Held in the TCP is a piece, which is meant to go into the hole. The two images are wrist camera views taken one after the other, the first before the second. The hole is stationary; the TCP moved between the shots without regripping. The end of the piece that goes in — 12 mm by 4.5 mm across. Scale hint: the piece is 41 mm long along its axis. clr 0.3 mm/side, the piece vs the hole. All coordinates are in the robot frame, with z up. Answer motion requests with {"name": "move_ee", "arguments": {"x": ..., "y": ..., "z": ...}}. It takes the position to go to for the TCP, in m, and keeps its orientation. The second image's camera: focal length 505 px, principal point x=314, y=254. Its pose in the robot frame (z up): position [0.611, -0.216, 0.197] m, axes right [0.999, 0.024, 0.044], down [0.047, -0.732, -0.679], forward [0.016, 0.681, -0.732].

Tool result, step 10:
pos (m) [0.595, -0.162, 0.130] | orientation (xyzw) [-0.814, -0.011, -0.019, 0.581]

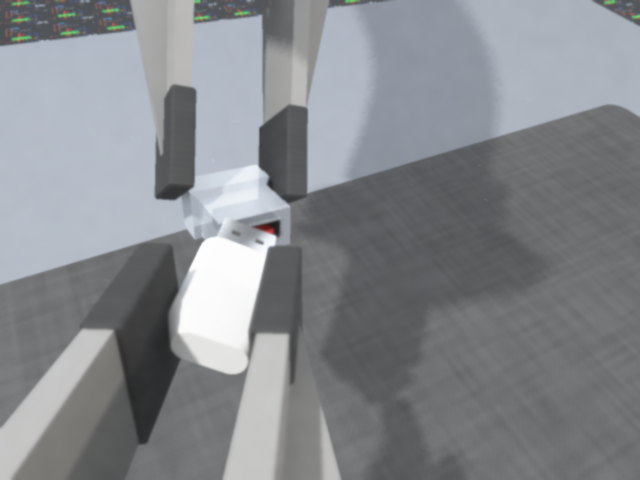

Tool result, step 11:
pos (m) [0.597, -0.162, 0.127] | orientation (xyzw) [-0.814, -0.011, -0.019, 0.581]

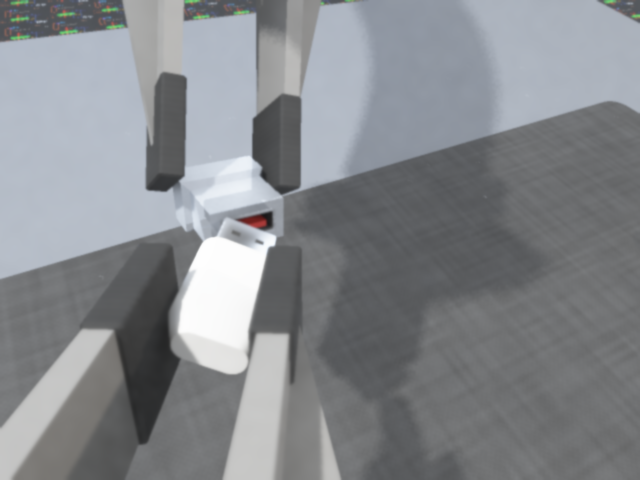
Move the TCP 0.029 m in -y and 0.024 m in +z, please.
{"name": "move_ee", "arguments": {"x": 0.597, "y": -0.191, "z": 0.151}}

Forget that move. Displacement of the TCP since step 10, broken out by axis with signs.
[0.002, 0.000, -0.003]

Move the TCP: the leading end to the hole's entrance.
{"name": "move_ee", "arguments": {"x": 0.597, "y": -0.158, "z": 0.126}}
